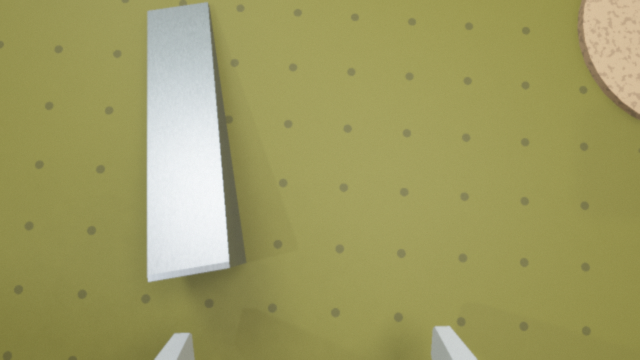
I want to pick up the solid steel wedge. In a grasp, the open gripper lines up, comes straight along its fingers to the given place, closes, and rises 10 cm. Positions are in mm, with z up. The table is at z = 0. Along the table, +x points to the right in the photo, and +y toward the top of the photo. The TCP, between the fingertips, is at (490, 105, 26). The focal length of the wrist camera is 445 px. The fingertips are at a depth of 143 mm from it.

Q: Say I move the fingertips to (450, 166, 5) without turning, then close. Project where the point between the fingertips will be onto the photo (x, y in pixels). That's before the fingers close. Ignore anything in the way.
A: (210, 169)

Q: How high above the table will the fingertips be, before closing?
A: 5 mm

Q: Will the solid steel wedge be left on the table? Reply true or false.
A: false
